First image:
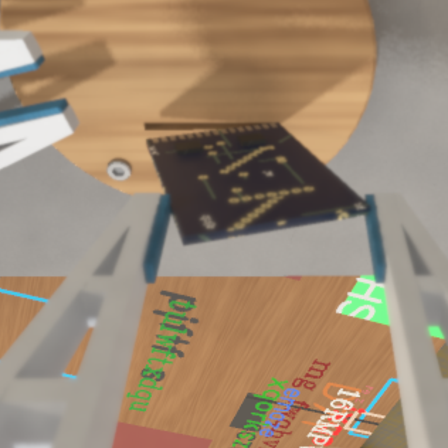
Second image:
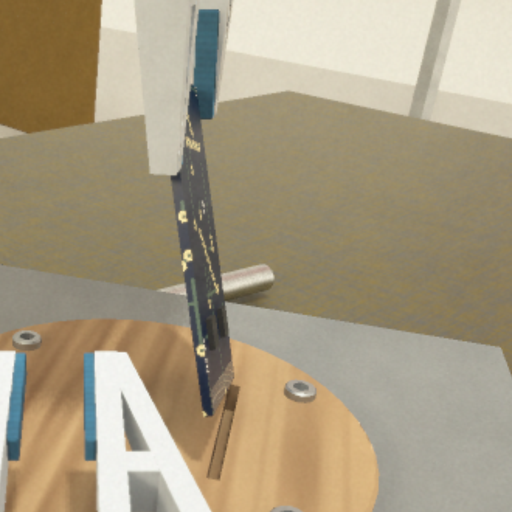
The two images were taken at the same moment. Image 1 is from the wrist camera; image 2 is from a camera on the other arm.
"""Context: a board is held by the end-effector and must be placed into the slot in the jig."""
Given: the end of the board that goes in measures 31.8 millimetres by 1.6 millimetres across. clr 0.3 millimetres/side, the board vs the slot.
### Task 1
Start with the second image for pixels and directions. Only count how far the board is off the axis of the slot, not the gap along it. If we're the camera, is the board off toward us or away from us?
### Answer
away from us
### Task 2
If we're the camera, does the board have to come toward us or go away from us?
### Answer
toward us
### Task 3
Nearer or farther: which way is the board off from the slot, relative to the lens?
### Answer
Farther
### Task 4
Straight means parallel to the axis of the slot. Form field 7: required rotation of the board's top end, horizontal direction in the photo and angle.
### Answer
Right, 16°
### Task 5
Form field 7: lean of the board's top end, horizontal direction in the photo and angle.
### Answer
Left, 16°
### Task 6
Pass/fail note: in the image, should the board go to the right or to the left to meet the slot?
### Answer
To the right
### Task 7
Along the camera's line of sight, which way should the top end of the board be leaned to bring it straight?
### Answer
Toward the camera
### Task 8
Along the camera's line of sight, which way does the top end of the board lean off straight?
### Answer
Away from the camera
